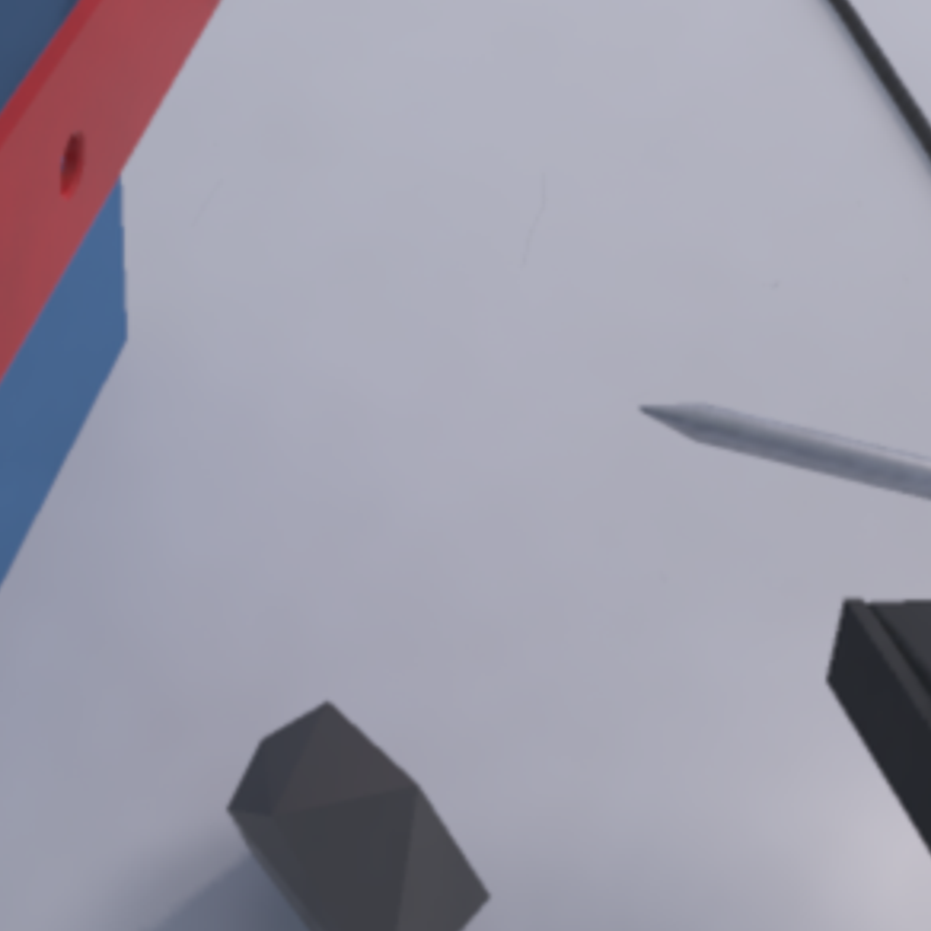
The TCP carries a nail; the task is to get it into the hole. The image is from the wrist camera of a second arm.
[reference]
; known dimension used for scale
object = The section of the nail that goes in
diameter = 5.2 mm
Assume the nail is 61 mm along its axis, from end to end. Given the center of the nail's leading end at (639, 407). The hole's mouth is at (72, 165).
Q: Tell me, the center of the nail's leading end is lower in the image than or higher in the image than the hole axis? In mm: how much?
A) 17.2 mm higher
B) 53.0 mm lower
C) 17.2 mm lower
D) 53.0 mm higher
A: C
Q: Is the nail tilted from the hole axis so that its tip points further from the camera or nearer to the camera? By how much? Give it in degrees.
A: Further, 2°
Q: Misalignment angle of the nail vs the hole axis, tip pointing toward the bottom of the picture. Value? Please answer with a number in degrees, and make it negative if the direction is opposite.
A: -2
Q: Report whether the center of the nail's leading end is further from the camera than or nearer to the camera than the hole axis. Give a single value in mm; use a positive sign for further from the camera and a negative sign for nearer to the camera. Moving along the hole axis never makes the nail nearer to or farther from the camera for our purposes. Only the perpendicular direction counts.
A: 16.0
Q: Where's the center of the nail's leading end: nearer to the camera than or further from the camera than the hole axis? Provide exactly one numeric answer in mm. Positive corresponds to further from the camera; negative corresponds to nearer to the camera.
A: 16.0
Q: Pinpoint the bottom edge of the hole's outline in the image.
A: (66, 194)
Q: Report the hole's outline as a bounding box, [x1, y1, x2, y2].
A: [61, 135, 83, 195]
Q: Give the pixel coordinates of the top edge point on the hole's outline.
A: (78, 135)
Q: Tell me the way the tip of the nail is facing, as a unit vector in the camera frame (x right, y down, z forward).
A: [-0.93, -0.23, 0.29]
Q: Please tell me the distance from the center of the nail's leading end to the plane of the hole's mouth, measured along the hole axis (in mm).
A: 78.4 mm
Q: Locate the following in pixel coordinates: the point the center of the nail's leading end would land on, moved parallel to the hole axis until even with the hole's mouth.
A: (83, 292)
